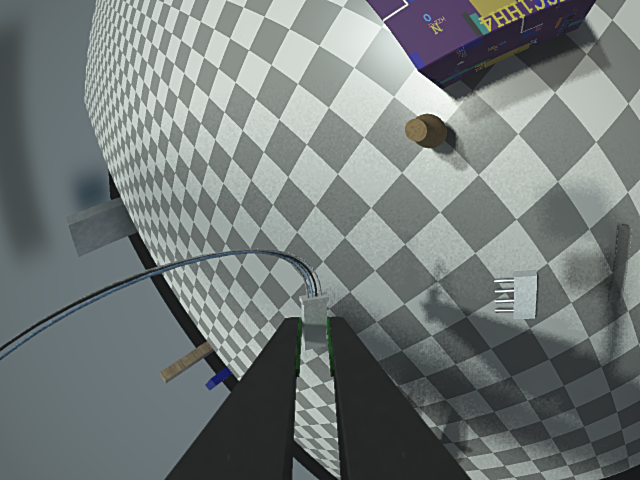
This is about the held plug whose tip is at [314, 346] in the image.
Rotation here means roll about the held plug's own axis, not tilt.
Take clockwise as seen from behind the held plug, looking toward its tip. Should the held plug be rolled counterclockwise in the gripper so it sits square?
No
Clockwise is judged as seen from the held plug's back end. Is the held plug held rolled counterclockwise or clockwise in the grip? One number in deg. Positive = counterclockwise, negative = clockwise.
18
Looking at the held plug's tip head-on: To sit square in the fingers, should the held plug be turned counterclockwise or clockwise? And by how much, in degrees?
18° counterclockwise
